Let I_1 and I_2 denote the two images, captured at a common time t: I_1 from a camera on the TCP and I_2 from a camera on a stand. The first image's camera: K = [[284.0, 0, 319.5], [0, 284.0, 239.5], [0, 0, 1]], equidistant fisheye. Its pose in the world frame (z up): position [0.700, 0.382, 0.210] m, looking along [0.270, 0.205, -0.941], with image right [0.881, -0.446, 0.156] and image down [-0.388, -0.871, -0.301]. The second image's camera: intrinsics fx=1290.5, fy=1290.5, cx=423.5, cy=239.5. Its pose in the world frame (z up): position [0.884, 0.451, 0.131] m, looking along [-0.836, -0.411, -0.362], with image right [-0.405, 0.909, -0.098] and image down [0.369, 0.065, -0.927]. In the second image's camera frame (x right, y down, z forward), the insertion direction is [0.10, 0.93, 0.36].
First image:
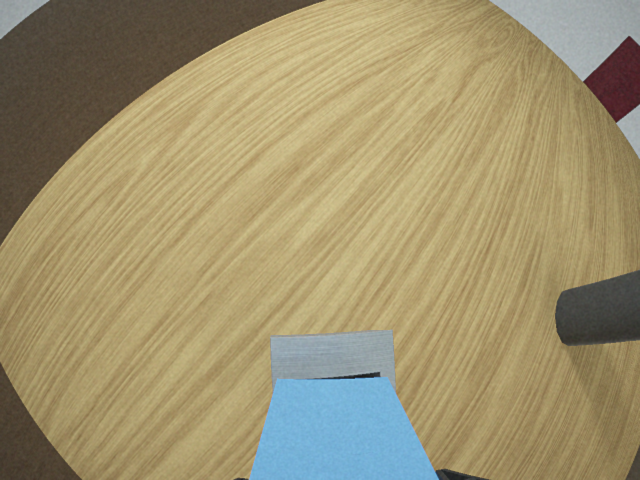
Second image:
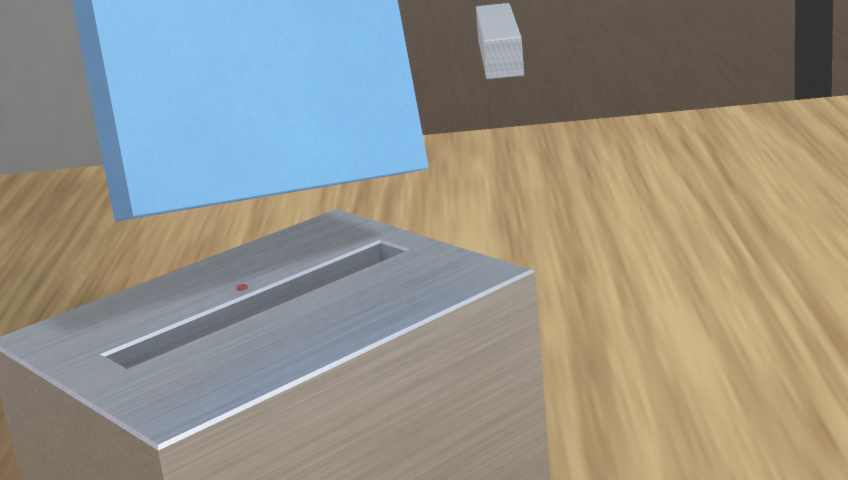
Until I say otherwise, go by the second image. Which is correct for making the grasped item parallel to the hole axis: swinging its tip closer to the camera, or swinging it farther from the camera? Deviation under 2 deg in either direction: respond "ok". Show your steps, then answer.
If it were straight, the grasped item would be seen about 72° from end-on
It's seen about 92° from end-on
Its back end leans 92 - 72 = 20° farther from the camera, so its tip points closer to the camera
Answer: Farther
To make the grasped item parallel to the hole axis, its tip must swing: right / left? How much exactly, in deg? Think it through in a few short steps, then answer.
Tip at (282, 193)
20 mm back along its center line: (259, 73)
If it were straight, that would be at (265, 74)
The difference has a component of 4.6 px left
At about 6.23 px/mm, that's 4.6 / 6.23 = 0.7 mm
Its back end leans asin(0.7 / 20) = 2° that way, so its tip points right
Answer: Left, 2 deg
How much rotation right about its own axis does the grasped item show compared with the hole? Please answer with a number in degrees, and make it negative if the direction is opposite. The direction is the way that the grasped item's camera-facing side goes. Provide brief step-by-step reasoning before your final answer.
Across its tip, its midline runs from (123, 219) to (417, 171)
Matched to the hole, that would run from (125, 219) to (414, 171)
So it's rolled about 1° left
Answer: -1
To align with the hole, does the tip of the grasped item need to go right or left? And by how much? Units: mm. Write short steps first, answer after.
Tip at (282, 193), hole at (265, 298)
Gap along the axis ≈ 18.2 mm
Pushed straight in, it lands at (297, 294)
Its miss has a component of 31.8 px right
Scale that way ≈ 5.94 px/mm
Offset = 31.8 / 5.94 = 5.4 mm
Answer: Left, 5.4 mm
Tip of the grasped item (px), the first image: (332, 384)
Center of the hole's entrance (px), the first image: (333, 383)
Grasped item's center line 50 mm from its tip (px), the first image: (339, 448)
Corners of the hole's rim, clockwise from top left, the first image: (283, 380), (380, 372), (380, 383), (284, 392)
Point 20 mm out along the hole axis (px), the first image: (341, 390)
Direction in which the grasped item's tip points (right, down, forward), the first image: [-0.01, -0.01, 1.00]
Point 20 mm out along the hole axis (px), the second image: (248, 187)
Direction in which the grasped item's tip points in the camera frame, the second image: [0.18, 0.98, 0.03]
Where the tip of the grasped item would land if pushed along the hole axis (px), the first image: (326, 378)
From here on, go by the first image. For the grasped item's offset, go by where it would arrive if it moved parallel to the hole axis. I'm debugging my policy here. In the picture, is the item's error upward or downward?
Upward
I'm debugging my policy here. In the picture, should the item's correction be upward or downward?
Downward
